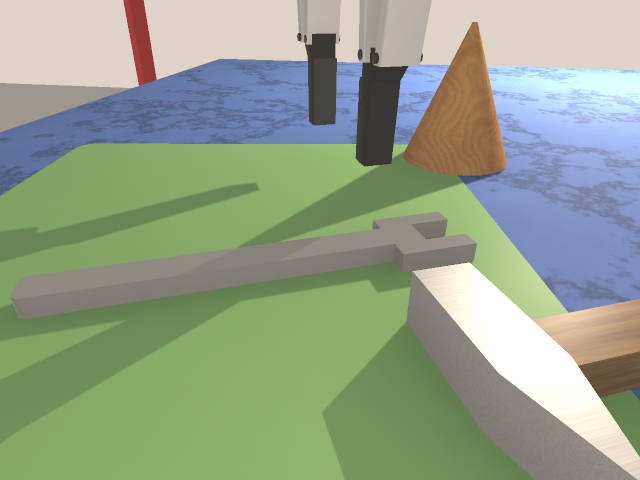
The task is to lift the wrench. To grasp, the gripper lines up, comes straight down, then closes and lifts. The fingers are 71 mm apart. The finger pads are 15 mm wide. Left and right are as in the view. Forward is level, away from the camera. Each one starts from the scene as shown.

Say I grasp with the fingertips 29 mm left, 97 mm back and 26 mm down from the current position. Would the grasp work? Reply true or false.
true

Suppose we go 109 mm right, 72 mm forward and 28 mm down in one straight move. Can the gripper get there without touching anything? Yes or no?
No

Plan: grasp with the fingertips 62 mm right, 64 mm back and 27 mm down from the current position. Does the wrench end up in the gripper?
No

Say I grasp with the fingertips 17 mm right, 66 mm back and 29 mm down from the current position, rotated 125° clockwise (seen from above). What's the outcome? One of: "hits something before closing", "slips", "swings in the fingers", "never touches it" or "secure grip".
hits something before closing

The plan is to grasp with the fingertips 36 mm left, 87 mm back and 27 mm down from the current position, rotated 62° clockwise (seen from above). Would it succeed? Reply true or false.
false

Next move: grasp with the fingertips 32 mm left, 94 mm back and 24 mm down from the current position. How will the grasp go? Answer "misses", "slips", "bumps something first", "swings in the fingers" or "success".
success

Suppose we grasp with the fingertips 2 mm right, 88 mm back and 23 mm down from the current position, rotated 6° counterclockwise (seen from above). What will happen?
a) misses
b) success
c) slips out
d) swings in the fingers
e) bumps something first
e
